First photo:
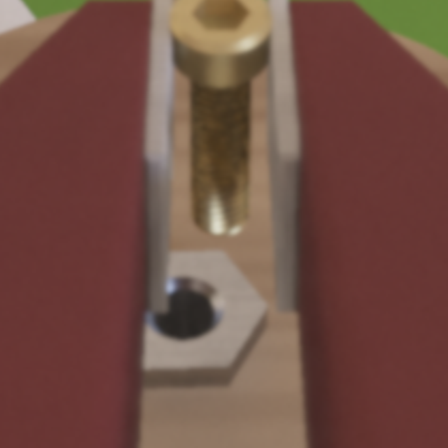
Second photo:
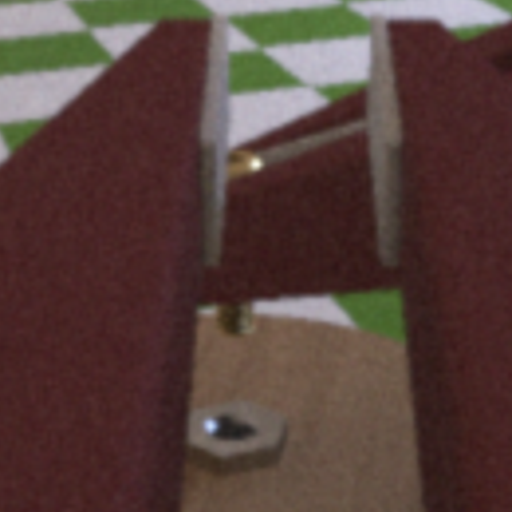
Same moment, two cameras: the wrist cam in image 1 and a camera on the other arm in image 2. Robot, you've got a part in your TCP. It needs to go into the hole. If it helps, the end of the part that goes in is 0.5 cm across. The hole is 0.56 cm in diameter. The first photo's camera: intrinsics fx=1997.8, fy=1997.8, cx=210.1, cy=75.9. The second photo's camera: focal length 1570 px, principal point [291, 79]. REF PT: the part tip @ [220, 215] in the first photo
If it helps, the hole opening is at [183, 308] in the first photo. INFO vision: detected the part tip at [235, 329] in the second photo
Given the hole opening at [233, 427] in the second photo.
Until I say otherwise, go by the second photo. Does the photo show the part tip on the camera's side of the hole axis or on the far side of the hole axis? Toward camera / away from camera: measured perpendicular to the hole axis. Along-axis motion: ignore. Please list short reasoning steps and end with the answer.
The second photo: tip at [235, 329], hole at [233, 427]
The first photo: tip at [220, 215], hole at [183, 308]
Let g be the gap along the axis, d the offset away from the second photo's camera, and s the offset to the right in the second photo
s ≈ 0.6 mm
In the second photo it looks 12.1 mm out along the axis: 0.88 g + 0.48 d = 12.1
In the first photo it looks 3.2 mm across the axis (right is positive): 0.97 d + 0.23 s = 3.2
Solving: g = 12.0 mm, d = 3.2 mm
Final answer: Far side
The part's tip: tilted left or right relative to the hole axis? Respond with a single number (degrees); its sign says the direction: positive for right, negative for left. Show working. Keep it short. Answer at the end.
Tip at [235, 329]
20 mm back along its center line: [230, 181]
If it were straight, that would be at [230, 181]
The difference has a component of 0.0 px left
At about 8.04 px/mm, that's 0.0 / 8.04 = 0.0 mm
Its top leans asin(0.0 / 20) = 0° that way
Final answer: 0
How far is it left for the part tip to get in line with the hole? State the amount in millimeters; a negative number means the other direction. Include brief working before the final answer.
Tip at [235, 329], hole at [233, 427]
Gap along the axis ≈ 12.1 mm
Pushed straight in, it lands at [237, 415]
Its miss has a component of 4.8 px right
Scale that way ≈ 7.74 px/mm
Offset = 4.8 / 7.74 = 0.6 mm
Final answer: +0.6
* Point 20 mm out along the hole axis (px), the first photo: [180, 151]
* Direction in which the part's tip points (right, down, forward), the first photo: [0.00, 0.71, 0.71]
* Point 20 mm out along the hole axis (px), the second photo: [228, 282]
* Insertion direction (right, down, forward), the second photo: [0.02, 0.96, 0.28]
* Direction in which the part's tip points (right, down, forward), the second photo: [0.02, 0.96, 0.28]
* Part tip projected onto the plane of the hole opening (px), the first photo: [219, 306]
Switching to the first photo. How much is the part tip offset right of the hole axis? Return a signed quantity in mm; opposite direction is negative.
+3.2
